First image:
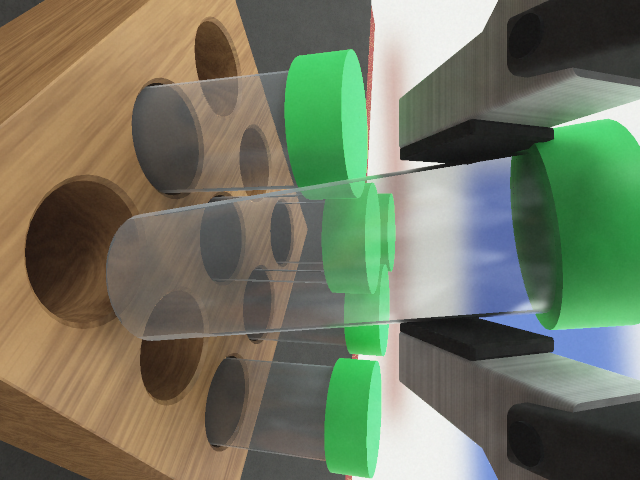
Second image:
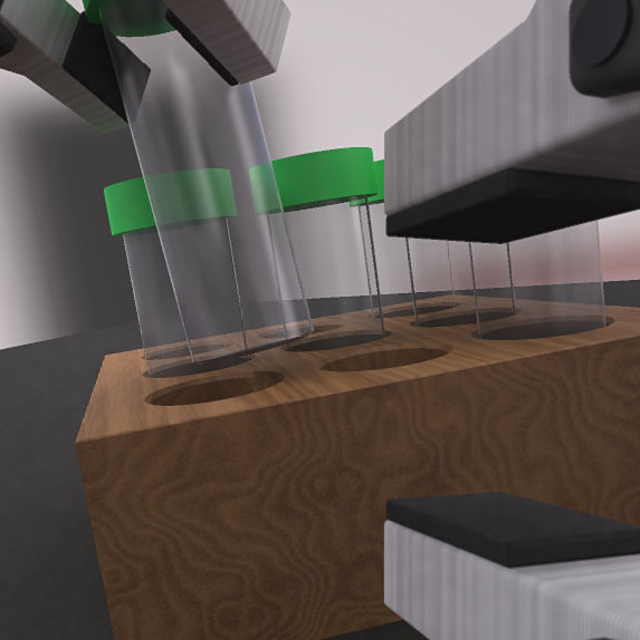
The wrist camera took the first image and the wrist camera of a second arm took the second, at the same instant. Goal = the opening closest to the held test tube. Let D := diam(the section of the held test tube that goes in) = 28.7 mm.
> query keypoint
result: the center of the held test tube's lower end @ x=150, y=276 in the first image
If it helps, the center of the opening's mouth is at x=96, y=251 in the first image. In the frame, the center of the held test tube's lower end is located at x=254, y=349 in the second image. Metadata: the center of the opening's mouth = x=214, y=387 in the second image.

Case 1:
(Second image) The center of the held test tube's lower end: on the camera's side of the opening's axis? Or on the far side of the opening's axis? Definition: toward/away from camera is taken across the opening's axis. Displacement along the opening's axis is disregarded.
Far side
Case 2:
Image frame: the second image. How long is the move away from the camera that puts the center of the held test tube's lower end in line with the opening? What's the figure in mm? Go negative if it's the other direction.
-2.7
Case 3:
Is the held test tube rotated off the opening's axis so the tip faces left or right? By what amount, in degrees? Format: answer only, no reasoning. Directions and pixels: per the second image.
5 degrees right
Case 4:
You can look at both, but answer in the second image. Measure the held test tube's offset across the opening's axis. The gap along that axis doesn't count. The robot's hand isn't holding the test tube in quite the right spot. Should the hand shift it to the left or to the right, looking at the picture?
It should shift it to the left.
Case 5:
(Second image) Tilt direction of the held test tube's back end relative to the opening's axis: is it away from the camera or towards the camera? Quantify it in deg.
5 degrees away
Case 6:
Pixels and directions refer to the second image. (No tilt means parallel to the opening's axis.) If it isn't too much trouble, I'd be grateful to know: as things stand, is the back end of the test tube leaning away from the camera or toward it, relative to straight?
Away
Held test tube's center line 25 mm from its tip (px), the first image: x=250, y=264
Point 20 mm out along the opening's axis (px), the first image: x=178, y=252
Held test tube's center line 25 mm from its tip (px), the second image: x=226, y=243
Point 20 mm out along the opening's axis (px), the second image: x=199, y=300
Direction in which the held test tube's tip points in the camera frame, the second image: [0.25, 0.96, 0.08]
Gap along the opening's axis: 6.7 mm
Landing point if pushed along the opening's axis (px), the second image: x=258, y=377
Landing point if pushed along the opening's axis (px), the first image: x=125, y=275
